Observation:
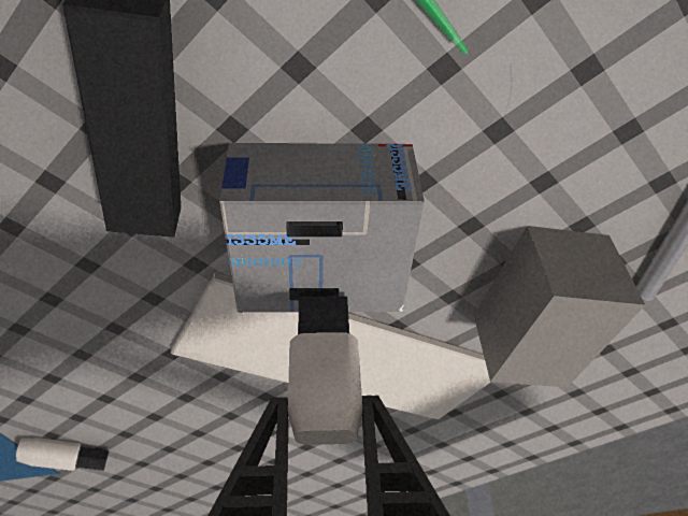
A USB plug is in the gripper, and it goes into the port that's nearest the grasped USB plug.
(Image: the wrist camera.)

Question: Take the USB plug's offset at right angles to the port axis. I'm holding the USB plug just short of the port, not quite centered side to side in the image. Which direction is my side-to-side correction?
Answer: Leftward.

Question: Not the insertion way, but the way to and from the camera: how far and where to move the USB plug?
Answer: 1.3 mm closer to the camera

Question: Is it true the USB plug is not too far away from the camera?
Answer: No
